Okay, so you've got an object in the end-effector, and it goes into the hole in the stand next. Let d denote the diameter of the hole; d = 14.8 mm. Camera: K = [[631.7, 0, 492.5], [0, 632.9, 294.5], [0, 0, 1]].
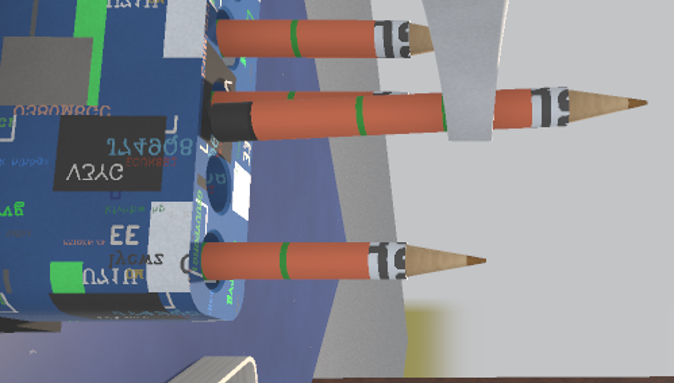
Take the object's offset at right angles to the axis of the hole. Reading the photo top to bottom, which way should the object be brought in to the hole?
Toward the bottom
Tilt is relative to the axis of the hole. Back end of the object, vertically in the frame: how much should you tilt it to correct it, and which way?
3°, down
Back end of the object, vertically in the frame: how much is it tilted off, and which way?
3°, up
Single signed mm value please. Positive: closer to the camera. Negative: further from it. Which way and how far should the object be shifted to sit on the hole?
-2.9
